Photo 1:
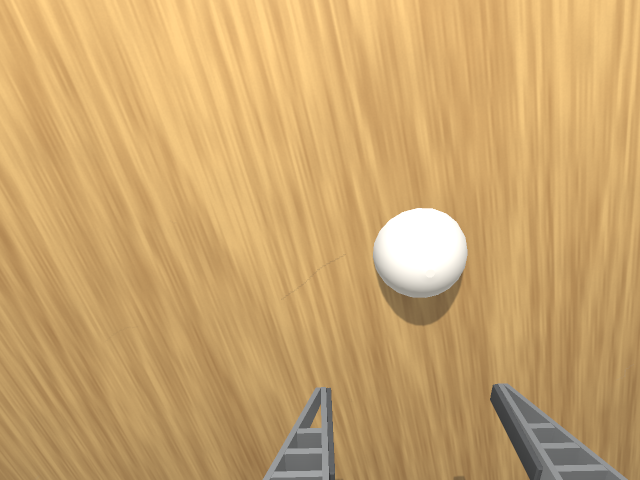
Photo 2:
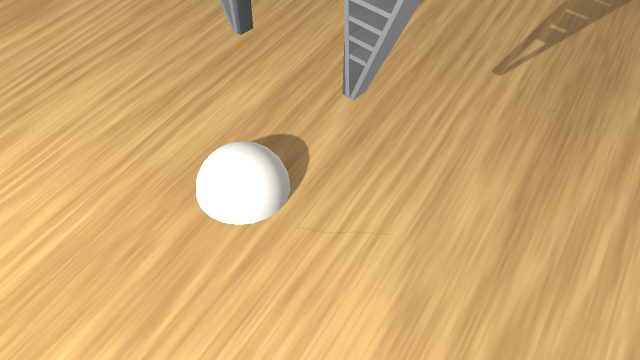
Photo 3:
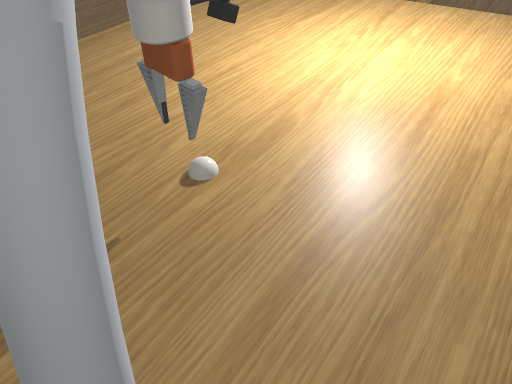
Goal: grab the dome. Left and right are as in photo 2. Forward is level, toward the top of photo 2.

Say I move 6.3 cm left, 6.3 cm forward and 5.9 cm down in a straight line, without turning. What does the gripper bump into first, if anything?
Nothing
